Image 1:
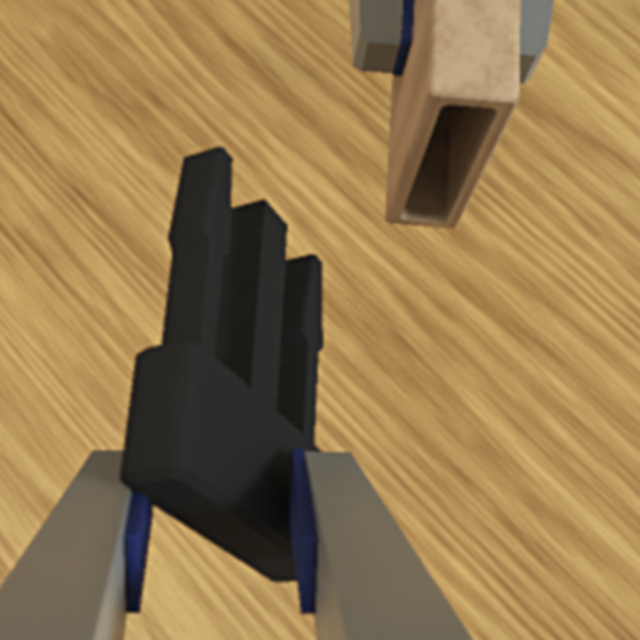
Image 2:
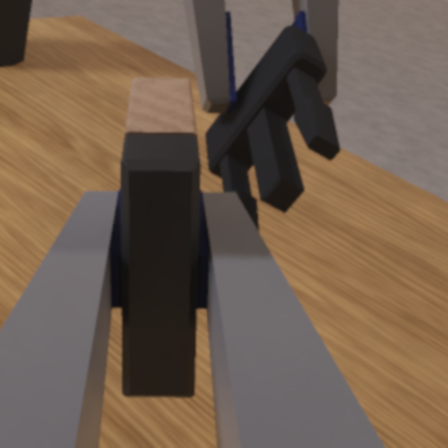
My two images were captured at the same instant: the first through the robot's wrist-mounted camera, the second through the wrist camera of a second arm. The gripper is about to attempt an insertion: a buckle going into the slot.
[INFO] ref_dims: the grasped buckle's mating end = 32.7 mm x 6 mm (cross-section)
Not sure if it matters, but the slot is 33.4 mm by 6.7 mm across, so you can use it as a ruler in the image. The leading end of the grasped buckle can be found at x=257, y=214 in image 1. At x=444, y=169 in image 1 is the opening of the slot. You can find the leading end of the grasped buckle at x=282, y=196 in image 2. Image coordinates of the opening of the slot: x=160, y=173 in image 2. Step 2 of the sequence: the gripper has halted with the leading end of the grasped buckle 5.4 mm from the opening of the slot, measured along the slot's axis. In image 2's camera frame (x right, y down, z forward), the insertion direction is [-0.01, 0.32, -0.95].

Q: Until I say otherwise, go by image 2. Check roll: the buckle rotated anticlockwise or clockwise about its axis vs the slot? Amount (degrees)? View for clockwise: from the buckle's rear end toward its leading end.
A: anticlockwise, 31.2°
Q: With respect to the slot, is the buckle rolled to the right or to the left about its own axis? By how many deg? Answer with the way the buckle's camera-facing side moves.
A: right, 31.2°
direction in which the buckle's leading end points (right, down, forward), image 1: [0.08, -0.88, 0.47]
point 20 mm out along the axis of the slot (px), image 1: x=439, y=313
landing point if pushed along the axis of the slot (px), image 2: x=286, y=208
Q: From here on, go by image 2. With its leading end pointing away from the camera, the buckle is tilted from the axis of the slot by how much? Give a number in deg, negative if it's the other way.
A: 11.1
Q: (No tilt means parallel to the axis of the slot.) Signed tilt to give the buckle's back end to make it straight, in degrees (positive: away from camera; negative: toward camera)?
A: +11.1°
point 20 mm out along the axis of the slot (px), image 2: x=160, y=138
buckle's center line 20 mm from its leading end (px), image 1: x=247, y=342
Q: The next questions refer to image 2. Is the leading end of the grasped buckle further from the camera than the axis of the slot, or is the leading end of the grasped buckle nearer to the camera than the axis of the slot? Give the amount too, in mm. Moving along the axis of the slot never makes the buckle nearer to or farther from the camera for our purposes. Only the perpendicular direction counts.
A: further, 11 mm
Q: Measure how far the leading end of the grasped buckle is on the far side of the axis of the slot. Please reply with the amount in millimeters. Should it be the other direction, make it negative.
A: 11
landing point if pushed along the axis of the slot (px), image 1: x=260, y=178
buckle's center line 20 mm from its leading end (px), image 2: x=270, y=143
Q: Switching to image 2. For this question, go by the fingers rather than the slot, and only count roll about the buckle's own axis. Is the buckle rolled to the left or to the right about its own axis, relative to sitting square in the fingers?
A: right
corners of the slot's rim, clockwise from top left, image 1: x=442, y=103, x=499, y=108, x=445, y=223, x=399, y=219
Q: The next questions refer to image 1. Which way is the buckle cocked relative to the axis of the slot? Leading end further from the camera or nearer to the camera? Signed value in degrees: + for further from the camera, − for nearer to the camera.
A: 11.2
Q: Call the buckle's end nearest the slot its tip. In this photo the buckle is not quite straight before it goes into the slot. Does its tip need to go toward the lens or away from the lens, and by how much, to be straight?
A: Toward the lens, 11.2°
